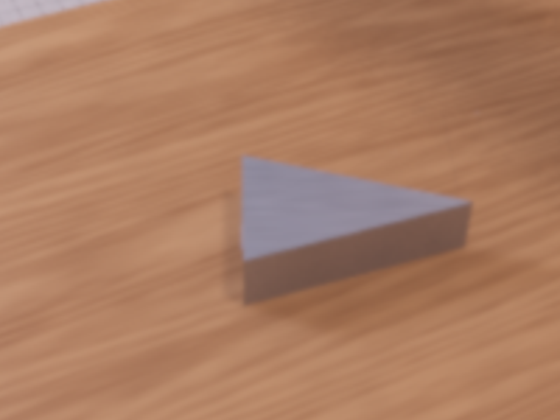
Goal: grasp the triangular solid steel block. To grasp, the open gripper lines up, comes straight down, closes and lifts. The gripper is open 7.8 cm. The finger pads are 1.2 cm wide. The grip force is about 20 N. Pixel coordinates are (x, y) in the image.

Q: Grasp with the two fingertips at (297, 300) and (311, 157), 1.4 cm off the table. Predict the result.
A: It's held firmly, and lifts cleanly.
